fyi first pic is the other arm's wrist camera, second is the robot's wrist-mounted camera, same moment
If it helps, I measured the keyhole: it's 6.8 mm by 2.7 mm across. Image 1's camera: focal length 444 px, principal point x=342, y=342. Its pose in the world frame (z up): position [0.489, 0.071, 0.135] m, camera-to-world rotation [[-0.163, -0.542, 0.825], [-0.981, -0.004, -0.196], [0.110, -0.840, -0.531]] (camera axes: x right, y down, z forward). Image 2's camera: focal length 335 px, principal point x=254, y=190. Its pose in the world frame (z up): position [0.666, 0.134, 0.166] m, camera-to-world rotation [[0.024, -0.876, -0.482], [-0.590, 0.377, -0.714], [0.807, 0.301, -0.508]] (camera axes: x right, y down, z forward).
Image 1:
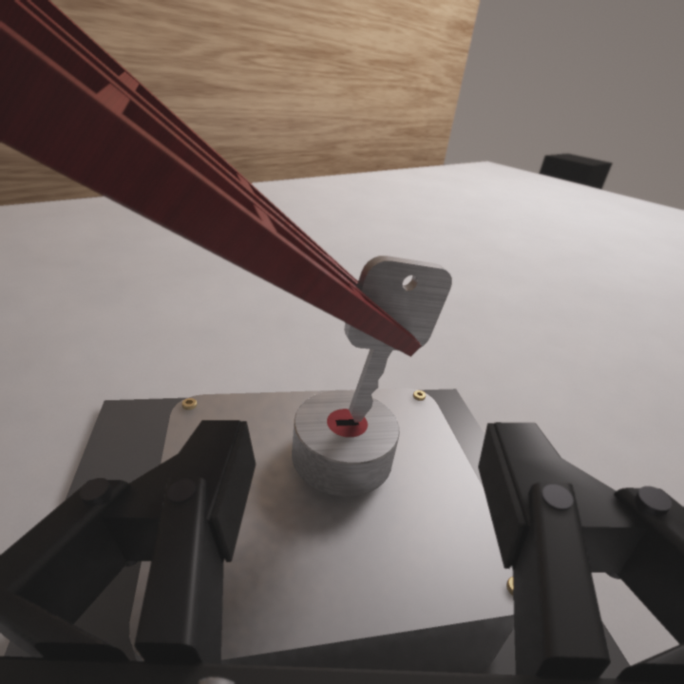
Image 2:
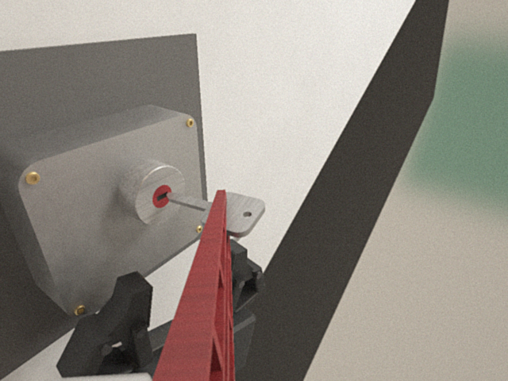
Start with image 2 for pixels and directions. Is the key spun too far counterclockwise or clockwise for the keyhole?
Counterclockwise

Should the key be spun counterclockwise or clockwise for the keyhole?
Clockwise

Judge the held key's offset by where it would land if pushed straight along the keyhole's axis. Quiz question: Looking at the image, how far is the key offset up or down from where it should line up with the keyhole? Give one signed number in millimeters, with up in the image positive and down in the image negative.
+2 mm

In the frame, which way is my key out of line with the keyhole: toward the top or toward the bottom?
top

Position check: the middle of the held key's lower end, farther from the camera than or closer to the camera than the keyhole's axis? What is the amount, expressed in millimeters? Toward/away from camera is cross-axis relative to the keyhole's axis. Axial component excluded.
Farther, 2 mm

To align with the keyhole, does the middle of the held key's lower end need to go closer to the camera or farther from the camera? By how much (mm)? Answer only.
Closer, 2 mm

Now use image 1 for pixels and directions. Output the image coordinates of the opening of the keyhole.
x=347, y=422

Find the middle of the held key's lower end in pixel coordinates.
x=356, y=419

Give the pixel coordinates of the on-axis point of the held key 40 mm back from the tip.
x=401, y=297

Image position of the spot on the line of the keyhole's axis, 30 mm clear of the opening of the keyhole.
x=360, y=335

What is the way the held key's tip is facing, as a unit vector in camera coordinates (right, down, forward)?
[-0.26, 0.84, 0.47]

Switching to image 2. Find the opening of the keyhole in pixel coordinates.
x=162, y=196

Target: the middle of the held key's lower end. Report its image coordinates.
x=167, y=195

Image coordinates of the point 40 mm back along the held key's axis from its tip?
x=238, y=214

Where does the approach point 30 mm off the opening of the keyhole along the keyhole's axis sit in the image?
x=207, y=217

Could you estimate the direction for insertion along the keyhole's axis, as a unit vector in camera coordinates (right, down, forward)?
[-0.81, -0.30, 0.51]

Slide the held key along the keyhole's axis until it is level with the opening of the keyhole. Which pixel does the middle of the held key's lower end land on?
x=166, y=194

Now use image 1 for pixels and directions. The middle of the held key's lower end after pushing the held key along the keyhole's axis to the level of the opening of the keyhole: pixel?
x=356, y=422
